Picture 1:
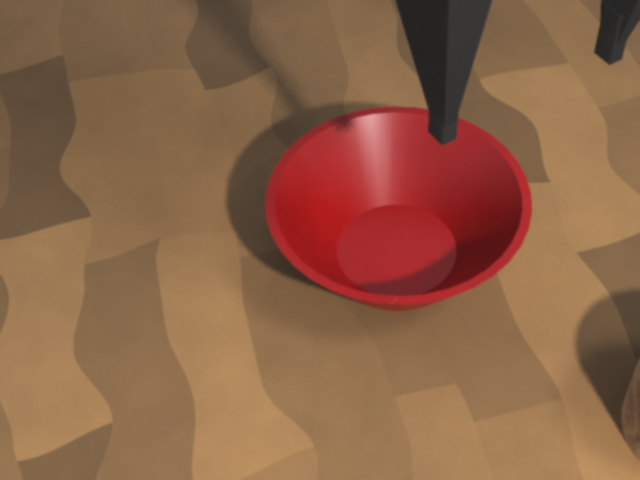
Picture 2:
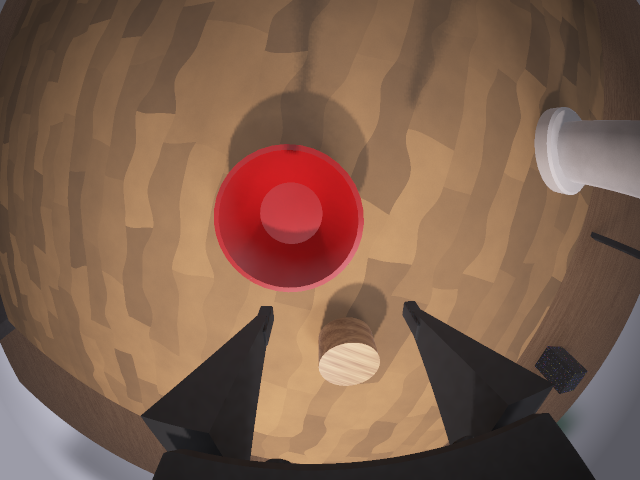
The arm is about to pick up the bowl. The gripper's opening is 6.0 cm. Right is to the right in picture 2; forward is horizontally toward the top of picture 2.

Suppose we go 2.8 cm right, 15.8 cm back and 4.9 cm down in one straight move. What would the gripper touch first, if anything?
Nothing
